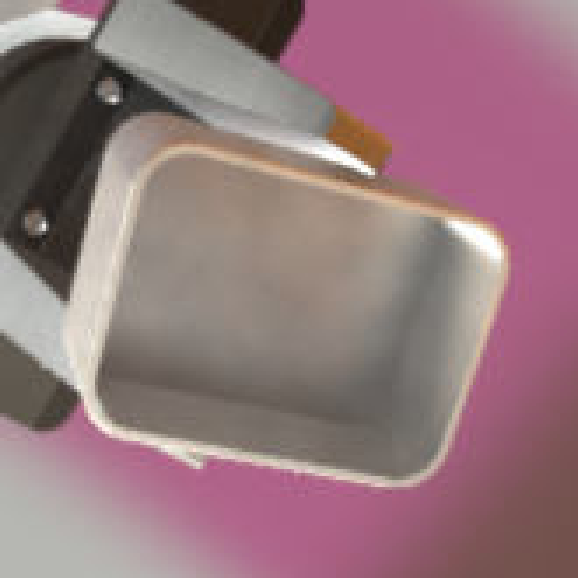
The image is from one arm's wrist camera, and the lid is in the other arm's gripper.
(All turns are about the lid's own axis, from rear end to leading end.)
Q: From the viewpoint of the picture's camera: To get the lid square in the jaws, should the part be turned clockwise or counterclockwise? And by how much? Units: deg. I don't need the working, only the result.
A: Clockwise, 17°
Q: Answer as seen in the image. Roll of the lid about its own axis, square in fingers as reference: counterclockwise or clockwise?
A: Counterclockwise
